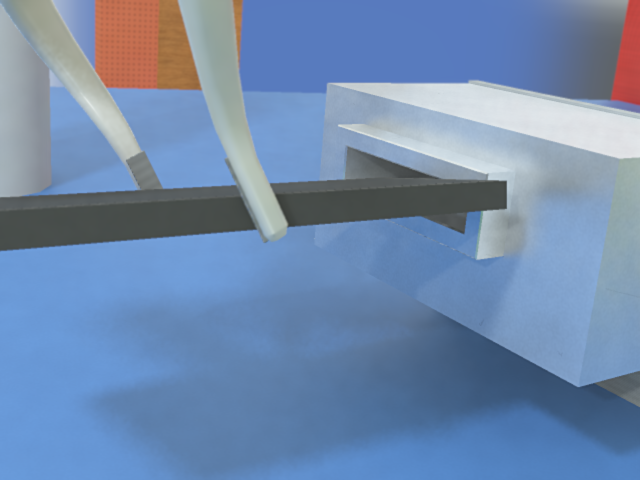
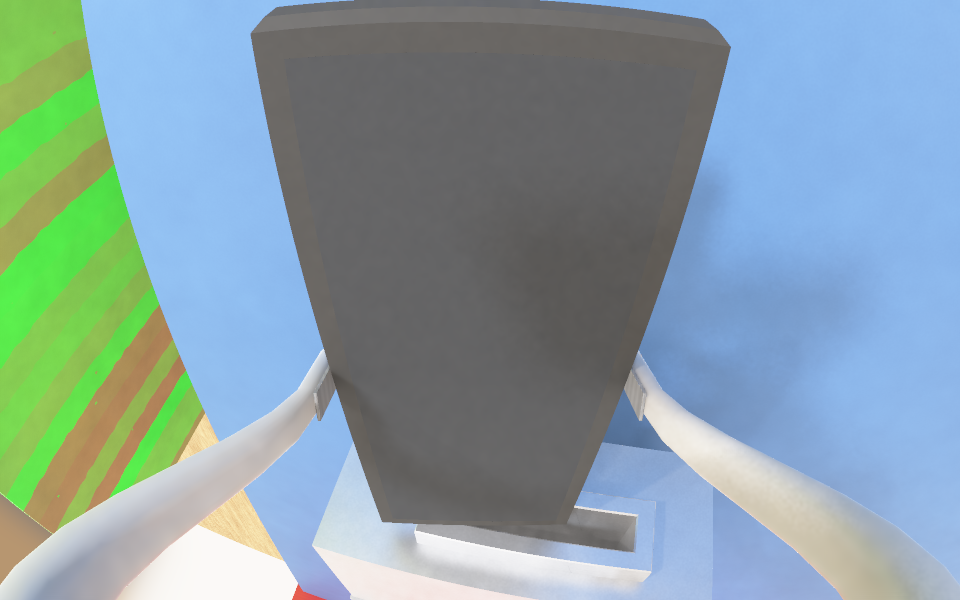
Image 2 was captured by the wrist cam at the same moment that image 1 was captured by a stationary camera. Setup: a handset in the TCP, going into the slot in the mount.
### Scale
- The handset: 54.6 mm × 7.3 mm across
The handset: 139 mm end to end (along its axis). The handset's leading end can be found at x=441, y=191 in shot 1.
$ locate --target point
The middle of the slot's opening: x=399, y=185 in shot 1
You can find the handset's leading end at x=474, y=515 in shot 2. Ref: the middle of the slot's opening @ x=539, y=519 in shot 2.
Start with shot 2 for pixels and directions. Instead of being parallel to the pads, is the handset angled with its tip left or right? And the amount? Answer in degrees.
1° left
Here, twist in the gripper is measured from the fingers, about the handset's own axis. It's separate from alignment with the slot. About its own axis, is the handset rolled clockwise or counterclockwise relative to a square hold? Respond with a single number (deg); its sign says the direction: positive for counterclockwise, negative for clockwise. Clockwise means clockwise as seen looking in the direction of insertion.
0
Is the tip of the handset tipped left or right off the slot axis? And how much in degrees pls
1° left
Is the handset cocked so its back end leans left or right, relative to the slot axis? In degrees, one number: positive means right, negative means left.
1
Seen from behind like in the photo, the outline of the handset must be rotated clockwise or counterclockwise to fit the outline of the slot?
clockwise
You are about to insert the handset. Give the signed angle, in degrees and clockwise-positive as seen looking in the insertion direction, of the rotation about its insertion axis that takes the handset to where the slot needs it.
+12°
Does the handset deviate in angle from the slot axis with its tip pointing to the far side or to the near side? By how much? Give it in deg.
1° to the far side
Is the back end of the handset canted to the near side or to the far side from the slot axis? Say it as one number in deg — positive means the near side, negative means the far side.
1
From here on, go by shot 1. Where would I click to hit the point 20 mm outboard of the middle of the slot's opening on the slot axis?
x=345, y=189
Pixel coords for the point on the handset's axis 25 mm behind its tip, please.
x=369, y=196
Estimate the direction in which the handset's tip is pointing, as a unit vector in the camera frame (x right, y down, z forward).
[0.85, -0.08, 0.52]
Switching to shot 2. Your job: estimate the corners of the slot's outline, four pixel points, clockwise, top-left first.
x=448, y=483, x=636, y=515, x=633, y=551, x=438, y=518
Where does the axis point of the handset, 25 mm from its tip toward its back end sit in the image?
x=475, y=480
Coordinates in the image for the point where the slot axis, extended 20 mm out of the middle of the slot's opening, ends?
x=547, y=492
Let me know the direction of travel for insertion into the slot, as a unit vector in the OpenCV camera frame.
[-0.01, 0.71, 0.70]
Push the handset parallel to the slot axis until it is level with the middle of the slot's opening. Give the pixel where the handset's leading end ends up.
x=474, y=516
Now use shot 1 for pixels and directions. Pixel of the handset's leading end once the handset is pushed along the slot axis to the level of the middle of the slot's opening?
x=443, y=191
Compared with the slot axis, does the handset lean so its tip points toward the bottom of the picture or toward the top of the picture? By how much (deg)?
1° down
